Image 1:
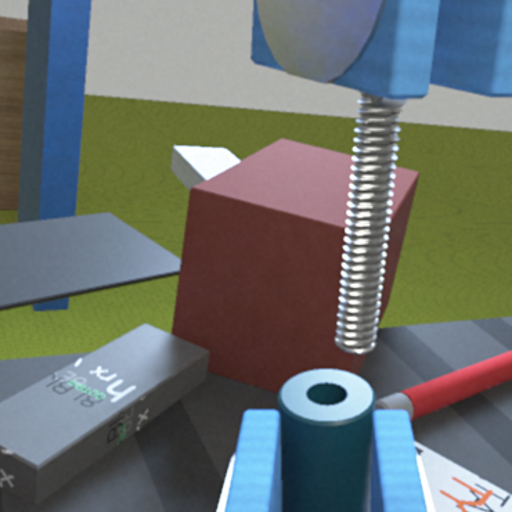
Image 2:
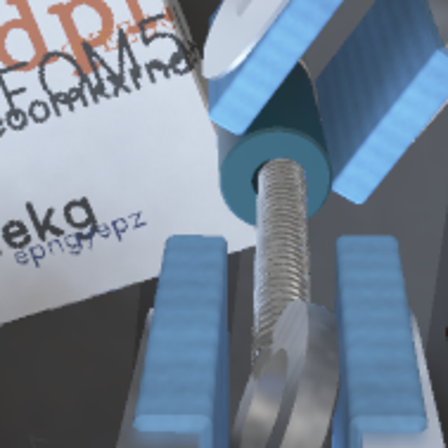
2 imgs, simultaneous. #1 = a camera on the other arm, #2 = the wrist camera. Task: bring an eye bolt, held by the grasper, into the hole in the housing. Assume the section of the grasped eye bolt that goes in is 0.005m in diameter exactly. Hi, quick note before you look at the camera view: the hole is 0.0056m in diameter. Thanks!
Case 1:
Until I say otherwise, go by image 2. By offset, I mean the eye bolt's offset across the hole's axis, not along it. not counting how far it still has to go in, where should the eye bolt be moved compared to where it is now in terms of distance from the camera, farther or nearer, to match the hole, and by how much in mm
farther, 6 mm
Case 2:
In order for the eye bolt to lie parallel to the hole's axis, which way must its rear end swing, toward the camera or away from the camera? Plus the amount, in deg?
away, 1°
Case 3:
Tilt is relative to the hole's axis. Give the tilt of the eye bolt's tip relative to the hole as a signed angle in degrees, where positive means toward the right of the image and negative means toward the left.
+4°
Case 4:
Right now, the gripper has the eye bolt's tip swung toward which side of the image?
Right
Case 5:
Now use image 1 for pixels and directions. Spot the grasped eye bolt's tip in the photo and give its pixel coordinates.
(355, 345)
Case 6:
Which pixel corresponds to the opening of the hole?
(326, 393)
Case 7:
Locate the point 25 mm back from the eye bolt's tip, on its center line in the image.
(376, 142)
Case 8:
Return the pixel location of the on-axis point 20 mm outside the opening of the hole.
(329, 254)
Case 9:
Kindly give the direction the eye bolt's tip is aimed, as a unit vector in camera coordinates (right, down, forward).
[-0.08, 0.95, 0.31]
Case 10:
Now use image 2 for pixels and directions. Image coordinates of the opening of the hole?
(276, 180)
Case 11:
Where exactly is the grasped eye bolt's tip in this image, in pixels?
(282, 177)
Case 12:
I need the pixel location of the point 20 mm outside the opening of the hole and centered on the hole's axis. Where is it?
(290, 280)
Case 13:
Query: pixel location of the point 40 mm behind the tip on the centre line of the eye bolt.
(281, 441)
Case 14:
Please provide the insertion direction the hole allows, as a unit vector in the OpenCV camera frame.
[-0.08, -0.28, 0.96]
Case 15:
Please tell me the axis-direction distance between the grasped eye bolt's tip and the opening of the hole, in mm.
10 mm
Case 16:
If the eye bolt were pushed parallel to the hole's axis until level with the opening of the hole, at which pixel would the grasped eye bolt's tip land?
(275, 134)
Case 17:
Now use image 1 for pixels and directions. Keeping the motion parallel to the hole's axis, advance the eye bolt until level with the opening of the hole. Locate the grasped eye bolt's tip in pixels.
(352, 415)
